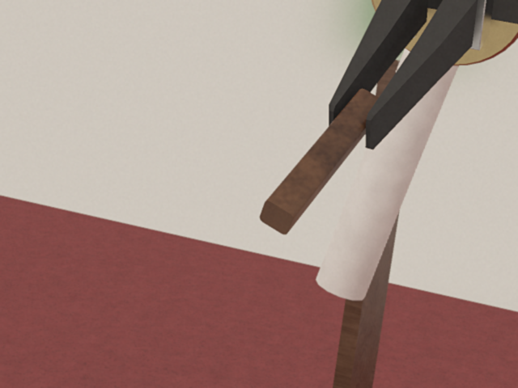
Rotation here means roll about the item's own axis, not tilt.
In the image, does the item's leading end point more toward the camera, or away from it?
toward
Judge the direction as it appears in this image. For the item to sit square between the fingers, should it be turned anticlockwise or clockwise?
anticlockwise
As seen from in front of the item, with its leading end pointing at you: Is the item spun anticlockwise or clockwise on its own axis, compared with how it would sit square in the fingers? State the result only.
clockwise
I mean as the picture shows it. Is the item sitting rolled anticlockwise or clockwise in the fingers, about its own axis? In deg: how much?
18 degrees clockwise
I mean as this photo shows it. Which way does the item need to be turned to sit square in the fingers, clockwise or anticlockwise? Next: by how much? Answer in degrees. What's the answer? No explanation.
18 degrees anticlockwise
